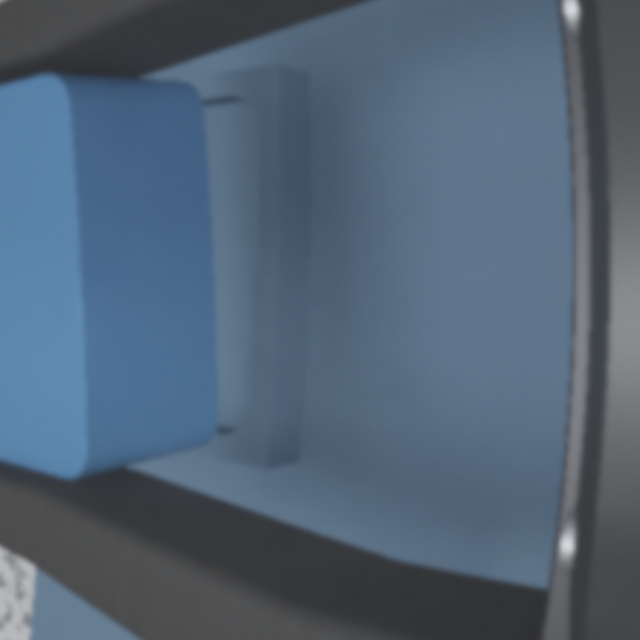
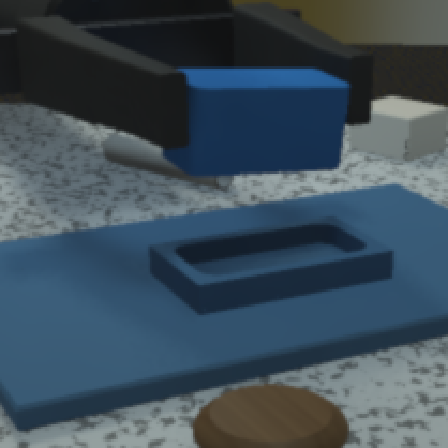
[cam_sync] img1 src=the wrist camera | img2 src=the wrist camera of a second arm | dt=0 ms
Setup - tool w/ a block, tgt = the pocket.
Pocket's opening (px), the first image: (193, 264)
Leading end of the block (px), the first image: (156, 265)
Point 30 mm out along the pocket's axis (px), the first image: (59, 262)
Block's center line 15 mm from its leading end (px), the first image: (76, 273)
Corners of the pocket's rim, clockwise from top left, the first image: (137, 108), (258, 91), (249, 440), (129, 416)
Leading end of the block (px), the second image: (252, 161)
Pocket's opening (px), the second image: (271, 247)
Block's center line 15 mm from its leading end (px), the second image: (256, 109)
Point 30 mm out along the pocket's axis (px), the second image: (271, 145)
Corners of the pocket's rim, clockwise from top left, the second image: (167, 247), (328, 221), (374, 248), (206, 278)
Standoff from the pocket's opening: 22.2 mm
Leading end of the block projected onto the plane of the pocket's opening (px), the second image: (252, 235)
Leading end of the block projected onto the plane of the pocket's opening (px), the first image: (251, 266)
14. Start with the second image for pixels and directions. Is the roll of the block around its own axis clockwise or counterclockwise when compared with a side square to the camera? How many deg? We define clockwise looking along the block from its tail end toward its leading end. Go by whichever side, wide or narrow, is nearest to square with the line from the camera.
29.5° counterclockwise
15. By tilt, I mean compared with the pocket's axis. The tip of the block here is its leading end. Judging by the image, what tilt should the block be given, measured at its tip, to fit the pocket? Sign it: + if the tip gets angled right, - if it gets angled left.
5.4°
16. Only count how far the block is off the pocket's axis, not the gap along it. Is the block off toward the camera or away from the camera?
away from the camera
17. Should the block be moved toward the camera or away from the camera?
toward the camera
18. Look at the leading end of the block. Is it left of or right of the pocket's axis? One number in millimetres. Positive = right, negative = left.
-5.6
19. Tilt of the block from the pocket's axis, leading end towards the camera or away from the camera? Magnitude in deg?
0.3° away
